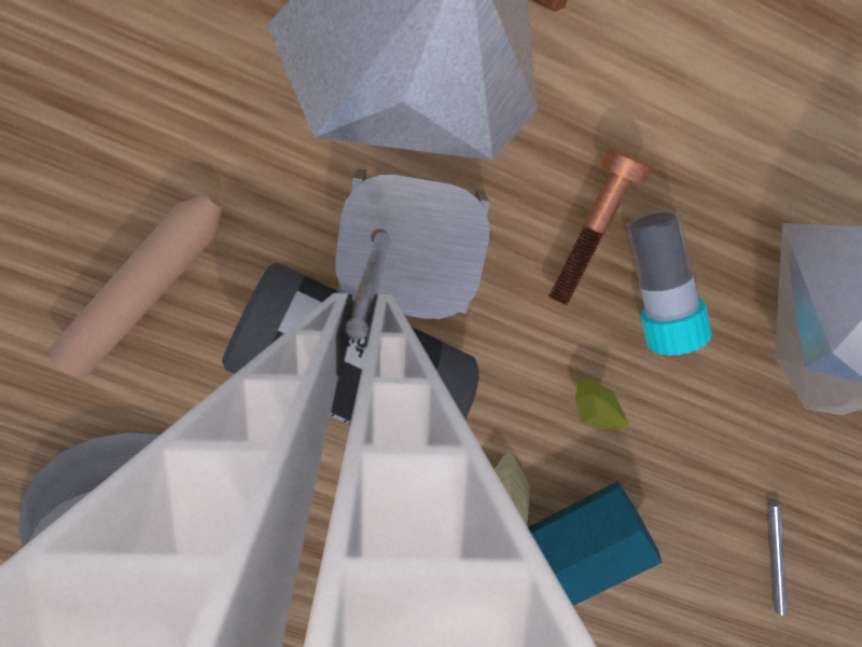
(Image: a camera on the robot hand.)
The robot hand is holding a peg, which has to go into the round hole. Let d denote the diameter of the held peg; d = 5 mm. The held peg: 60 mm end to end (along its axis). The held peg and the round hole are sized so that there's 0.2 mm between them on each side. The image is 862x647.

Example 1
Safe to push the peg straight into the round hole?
Not yet. Swing the peg's rear end 3 degrees right and 4 degrees up in the image, pivoting on its leading end. Shift the peg 1.6 mm left and 2.3 mm down in the image. Then push it straight in.
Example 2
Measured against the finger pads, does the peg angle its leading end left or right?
right
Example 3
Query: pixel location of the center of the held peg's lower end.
(382, 240)
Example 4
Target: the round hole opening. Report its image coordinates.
(379, 238)
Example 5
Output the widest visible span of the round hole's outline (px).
17
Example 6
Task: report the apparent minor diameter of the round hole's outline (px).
16
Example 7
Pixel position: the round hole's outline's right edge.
(388, 238)
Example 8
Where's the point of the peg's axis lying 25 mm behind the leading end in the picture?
(373, 270)
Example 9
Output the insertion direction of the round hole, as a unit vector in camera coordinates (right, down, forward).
[-0.02, -0.38, 0.93]
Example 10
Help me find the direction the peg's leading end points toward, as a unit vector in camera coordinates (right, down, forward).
[0.03, -0.44, 0.90]
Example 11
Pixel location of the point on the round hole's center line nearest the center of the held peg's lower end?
(377, 247)
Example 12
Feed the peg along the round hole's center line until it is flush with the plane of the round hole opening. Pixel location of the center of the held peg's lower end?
(384, 231)
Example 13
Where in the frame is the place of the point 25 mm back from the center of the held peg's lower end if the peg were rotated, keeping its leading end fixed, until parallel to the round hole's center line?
(378, 264)
